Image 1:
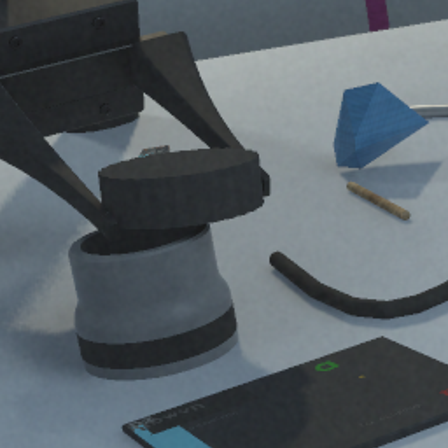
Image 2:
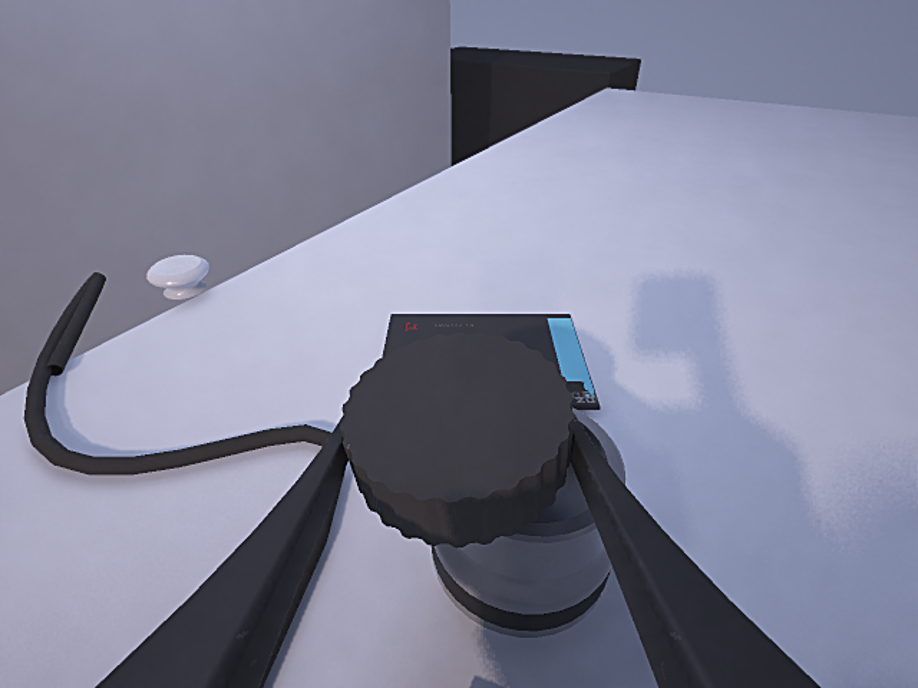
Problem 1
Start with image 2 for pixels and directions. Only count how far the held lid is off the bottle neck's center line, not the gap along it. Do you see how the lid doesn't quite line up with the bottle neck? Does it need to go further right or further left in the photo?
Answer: It needs to go further right.
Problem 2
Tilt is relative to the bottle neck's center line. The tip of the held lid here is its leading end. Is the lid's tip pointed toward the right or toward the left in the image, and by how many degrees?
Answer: Toward the right, 5°
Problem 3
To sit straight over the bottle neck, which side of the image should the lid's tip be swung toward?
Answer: Left
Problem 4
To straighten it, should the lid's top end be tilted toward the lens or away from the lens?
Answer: Away from the lens, 2 degrees.
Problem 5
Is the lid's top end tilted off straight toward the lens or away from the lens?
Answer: Toward the lens, 2 degrees.
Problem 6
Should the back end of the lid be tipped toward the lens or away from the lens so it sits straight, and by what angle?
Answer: Away from the lens, 2°
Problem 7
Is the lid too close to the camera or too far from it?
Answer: Too close
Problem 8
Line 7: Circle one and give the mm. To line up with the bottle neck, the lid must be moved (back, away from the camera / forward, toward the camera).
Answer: Back, away from the camera, 2 mm
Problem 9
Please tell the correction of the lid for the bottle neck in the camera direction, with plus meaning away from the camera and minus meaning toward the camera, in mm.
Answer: +2 mm
